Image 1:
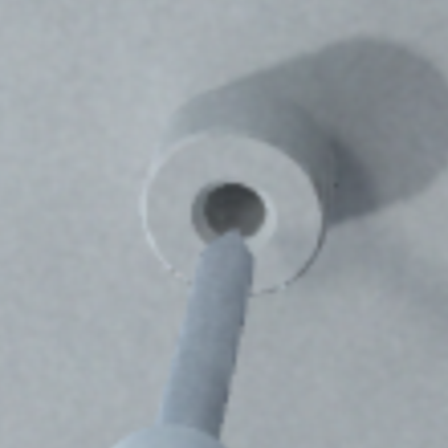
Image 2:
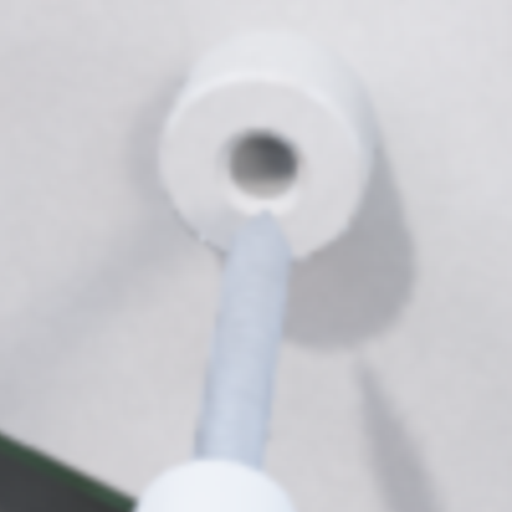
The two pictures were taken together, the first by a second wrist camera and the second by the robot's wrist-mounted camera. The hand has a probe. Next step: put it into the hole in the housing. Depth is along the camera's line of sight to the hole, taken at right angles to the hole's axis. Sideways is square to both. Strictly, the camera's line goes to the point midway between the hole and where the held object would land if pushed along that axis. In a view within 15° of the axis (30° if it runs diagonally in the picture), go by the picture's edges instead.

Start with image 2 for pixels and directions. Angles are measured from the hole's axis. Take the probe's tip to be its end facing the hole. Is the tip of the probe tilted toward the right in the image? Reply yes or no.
no
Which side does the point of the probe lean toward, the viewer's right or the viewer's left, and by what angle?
The viewer's left, 4°
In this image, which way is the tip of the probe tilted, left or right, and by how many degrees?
Left, 4 degrees
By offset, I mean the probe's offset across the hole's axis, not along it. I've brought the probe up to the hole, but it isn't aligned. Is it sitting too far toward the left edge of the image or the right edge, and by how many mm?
The right edge, 1 mm
